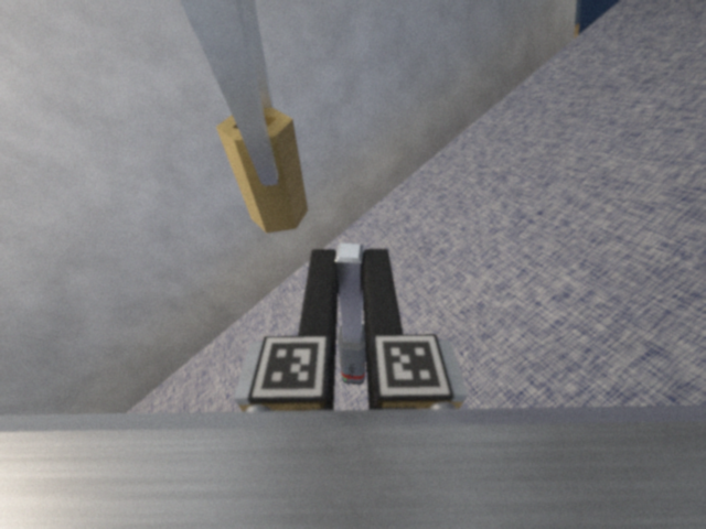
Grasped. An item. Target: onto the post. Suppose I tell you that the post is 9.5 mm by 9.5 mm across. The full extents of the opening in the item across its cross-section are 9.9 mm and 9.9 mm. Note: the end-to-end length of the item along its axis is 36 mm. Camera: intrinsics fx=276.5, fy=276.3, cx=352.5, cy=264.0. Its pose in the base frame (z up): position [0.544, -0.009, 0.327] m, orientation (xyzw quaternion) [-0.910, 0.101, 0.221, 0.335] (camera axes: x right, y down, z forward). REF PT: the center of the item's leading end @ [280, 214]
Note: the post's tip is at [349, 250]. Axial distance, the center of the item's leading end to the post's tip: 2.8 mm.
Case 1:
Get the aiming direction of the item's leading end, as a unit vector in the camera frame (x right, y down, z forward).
[0.01, 0.63, 0.78]
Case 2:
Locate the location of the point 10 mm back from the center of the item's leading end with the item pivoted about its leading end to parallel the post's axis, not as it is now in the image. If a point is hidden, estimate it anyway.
[274, 193]
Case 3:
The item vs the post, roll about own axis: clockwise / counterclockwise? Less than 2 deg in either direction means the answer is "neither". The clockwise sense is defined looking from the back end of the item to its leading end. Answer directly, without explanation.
Clockwise
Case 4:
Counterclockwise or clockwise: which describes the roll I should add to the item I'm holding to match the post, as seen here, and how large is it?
Counterclockwise, 12°.
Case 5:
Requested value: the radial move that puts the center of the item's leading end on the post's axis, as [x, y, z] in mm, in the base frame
[24.3, -18.5, -12.5]
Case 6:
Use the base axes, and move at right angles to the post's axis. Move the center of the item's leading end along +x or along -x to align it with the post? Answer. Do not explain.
+x
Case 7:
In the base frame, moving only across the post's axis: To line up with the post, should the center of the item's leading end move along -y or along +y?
-y
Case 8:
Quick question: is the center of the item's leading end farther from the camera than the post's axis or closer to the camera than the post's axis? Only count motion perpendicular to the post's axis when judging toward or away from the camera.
Farther
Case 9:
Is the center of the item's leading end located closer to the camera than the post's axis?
No
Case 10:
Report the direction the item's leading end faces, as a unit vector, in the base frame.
[-0.46, 0.04, -0.88]
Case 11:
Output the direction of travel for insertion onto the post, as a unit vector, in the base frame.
[-0.46, 0.00, -0.89]
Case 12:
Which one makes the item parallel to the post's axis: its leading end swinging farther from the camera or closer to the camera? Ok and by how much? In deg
2 deg closer
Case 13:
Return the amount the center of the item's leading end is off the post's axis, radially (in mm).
33
